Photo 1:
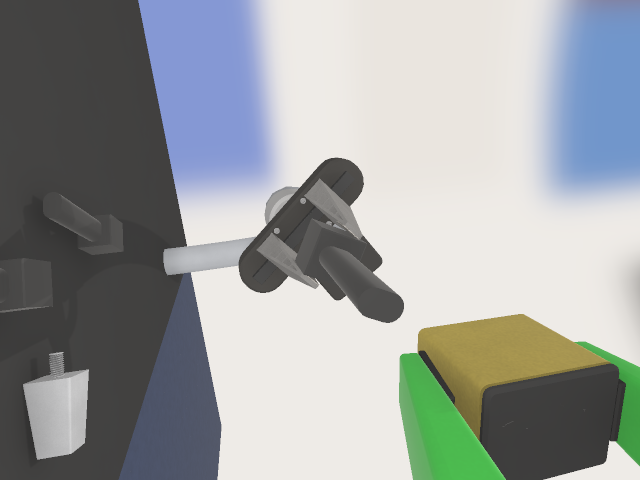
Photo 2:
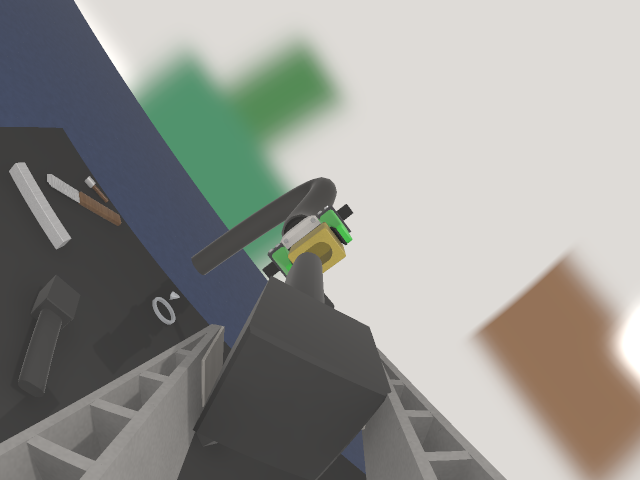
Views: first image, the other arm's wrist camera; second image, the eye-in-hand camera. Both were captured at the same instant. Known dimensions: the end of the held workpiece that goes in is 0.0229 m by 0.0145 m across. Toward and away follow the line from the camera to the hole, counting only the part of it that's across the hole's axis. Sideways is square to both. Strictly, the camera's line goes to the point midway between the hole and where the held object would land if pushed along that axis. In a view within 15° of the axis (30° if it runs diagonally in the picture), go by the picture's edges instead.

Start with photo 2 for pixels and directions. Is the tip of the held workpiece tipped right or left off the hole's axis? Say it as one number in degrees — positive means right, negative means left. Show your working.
Tip at (304, 272)
50 mm back along its center line: (299, 307)
If it were straight, that would be at (297, 310)
The difference has a component of 2.0 px right
At about 2.63 px/mm, that's 2.0 / 2.63 = 0.8 mm
Its back end leans asin(0.8 / 50) = 1° that way, so its tip points left
Answer: -1
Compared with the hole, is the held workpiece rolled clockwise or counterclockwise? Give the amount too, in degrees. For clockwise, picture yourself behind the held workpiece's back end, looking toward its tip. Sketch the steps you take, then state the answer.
Across its tip, its midline runs from (291, 266) to (316, 279)
Matched to the hole, that would run from (295, 262) to (312, 283)
So it's rolled about 24° counterclockwise
Answer: 24° counterclockwise
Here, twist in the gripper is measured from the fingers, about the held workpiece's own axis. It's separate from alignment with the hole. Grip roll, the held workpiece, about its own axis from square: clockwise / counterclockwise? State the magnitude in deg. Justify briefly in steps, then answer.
Across its tip, its midline runs from (291, 266) to (316, 279)
Square in the fingers, that would run from (290, 270) to (317, 274)
So it's rolled about 21° clockwise
Answer: 21° clockwise
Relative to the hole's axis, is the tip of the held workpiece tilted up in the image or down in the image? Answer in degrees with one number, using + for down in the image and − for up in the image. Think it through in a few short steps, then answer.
Tip at (304, 272)
50 mm back along its center line: (299, 307)
If it were straight, that would be at (297, 310)
The difference has a component of 2.8 px up in the image
At about 2.41 px/mm, that's 2.8 / 2.41 = 1.2 mm
Its back end leans asin(1.2 / 50) = 1° that way, so its tip points down in the image
Answer: 1
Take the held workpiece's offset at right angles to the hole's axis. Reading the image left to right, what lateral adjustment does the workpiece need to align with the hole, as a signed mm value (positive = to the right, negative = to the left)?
+5.6 mm
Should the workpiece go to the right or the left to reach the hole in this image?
The right
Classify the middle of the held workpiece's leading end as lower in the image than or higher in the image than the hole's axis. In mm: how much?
8.7 mm higher
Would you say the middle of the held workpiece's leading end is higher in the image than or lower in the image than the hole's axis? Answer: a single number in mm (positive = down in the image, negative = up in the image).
-8.7
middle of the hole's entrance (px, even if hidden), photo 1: (471, 362)
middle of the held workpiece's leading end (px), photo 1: (381, 305)
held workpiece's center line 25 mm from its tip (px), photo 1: (363, 287)
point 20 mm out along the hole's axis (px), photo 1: (436, 332)
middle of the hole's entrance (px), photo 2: (316, 256)
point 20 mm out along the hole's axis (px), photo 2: (316, 263)
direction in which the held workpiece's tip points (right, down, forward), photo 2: [0.01, -0.18, 0.98]
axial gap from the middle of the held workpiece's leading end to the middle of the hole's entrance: 70.3 mm
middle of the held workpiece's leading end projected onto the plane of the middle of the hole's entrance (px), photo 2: (308, 244)
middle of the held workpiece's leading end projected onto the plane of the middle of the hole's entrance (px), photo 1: (471, 393)
